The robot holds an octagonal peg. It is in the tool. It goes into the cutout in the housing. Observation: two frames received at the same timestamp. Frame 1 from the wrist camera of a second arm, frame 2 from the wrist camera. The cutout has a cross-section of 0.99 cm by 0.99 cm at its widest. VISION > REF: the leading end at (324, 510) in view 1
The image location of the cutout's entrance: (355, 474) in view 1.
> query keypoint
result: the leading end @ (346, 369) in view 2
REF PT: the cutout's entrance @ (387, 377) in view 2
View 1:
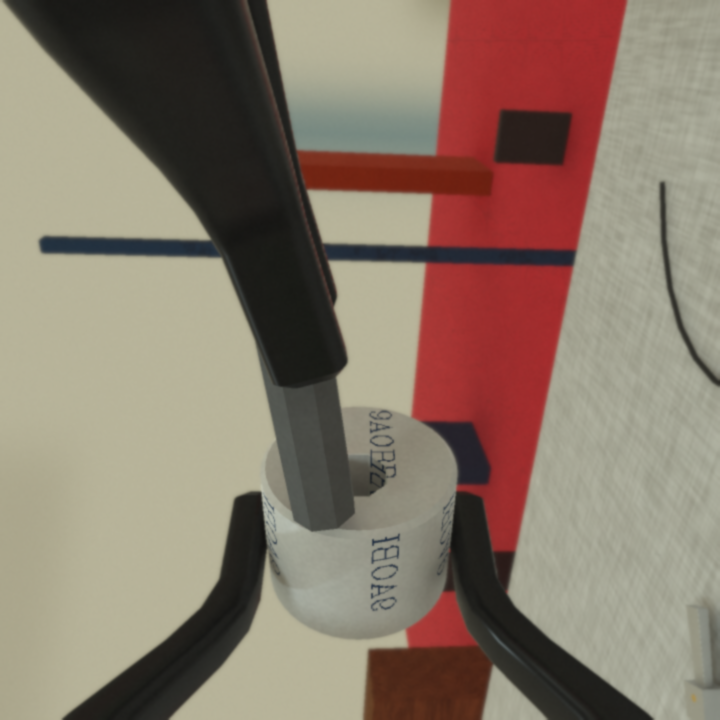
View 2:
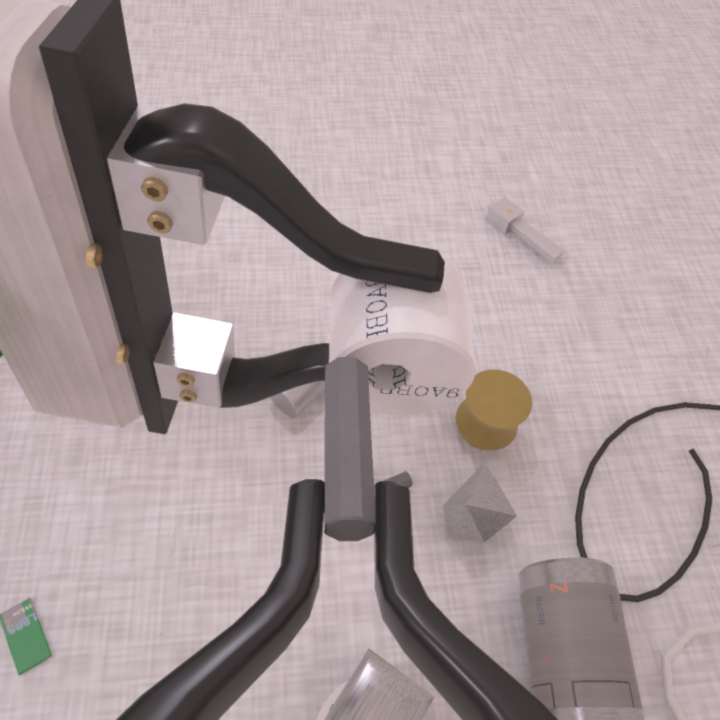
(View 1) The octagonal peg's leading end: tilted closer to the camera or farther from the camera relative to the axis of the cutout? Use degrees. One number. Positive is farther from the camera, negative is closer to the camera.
-1

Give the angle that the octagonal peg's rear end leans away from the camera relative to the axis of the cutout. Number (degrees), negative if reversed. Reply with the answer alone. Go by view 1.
1

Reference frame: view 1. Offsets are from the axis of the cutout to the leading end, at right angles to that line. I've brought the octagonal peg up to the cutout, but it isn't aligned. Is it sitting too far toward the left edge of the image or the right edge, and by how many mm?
The left edge, 4.9 mm

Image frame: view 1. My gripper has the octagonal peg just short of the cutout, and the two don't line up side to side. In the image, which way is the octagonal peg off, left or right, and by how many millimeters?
Left, 4.9 mm

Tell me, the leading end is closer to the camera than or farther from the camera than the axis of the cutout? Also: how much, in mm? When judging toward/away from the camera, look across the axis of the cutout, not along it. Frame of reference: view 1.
closer, 9.6 mm

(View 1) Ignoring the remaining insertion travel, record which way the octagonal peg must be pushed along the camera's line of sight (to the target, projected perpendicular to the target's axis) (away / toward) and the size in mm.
Away, 9.6 mm

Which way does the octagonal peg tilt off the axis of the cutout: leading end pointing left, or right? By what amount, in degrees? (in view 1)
right, 6 degrees

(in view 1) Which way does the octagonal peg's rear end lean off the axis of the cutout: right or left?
left
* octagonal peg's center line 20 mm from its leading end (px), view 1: (304, 397)
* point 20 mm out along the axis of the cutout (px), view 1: (355, 369)
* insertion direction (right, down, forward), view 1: [-0.01, 0.85, 0.53]
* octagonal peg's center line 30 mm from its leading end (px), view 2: (349, 495)
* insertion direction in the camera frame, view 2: [-0.01, -0.82, 0.57]
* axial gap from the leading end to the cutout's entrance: 1.7 mm
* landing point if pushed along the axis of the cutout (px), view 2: (346, 363)
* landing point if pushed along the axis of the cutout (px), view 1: (325, 518)

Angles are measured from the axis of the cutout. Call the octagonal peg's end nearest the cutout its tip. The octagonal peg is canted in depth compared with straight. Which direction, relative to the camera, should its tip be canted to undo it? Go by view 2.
Toward the camera

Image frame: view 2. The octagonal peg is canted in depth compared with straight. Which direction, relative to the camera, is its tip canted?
Away from the camera
